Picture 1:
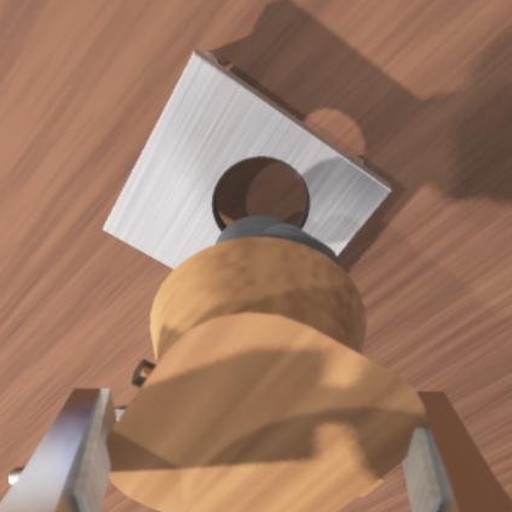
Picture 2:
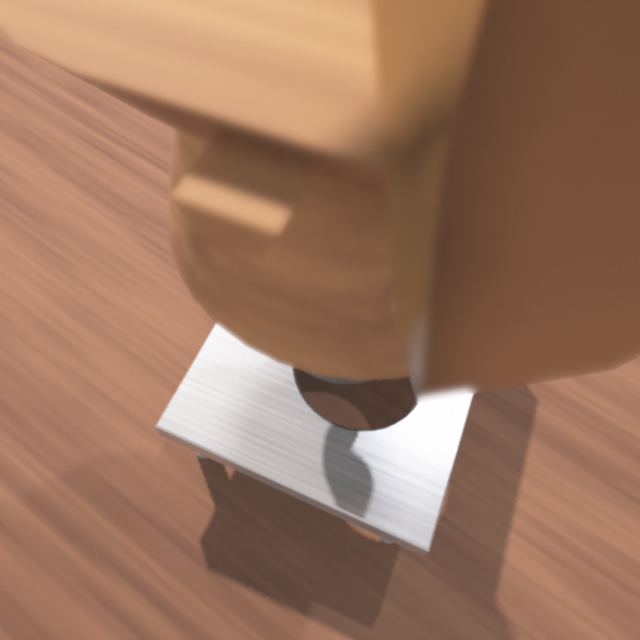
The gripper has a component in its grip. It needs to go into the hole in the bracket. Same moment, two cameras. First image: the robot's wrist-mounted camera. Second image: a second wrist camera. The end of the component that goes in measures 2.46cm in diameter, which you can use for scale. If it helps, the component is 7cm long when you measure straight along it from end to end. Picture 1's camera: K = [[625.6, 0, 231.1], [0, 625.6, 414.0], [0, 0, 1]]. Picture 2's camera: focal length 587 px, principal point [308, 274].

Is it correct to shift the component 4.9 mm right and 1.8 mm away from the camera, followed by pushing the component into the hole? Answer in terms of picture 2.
No. Tilt the component's tail end 2° right, pivoting on its tip. Then make that move, and guide it straight in.
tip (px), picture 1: [258, 255]
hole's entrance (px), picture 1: [260, 206]
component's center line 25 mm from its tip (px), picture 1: [257, 309]
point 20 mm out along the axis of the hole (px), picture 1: [260, 238]
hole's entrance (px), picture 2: [360, 365]
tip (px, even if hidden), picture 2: [344, 322]
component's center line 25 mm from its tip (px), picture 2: [354, 242]
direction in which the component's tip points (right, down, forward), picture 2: [0.00, 0.53, 0.85]
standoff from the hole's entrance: 19.4 mm
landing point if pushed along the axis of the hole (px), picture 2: [335, 366]
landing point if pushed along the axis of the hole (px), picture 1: [258, 223]
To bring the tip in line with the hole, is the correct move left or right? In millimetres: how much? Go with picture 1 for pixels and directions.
0.4 mm right
